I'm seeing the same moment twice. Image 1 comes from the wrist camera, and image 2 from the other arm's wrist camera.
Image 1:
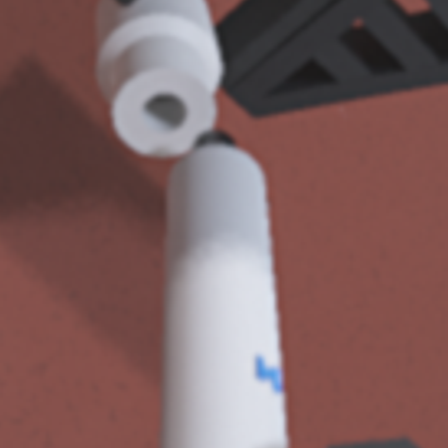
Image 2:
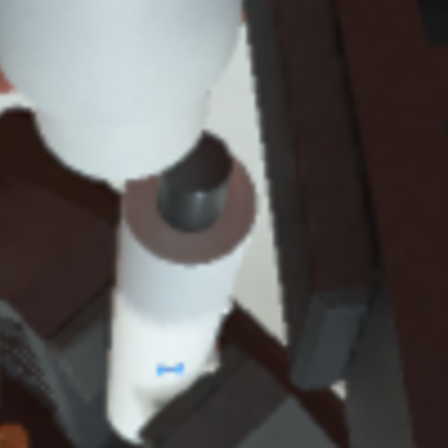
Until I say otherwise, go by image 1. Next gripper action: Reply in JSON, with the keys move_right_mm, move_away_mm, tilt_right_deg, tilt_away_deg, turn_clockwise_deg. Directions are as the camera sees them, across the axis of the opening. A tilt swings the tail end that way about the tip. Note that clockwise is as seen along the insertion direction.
{"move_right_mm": -4.1, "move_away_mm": -2.1, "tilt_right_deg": 5, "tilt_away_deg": 1, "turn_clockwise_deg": 0}
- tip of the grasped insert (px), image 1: [214, 147]
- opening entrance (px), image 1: [164, 113]
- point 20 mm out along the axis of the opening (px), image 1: [180, 231]
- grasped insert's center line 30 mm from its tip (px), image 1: [220, 364]
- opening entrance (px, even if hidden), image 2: [121, 101]
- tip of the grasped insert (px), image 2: [197, 161]
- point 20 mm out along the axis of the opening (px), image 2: [132, 235]
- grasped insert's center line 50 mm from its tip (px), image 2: [156, 364]
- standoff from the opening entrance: 4.4 mm
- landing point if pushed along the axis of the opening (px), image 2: [198, 127]
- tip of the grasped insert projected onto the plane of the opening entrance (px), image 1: [209, 124]

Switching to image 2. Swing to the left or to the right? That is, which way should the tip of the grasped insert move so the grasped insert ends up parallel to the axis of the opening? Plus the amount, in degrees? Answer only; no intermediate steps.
left, 3.5°

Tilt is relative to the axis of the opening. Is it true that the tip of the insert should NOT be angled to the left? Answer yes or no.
no
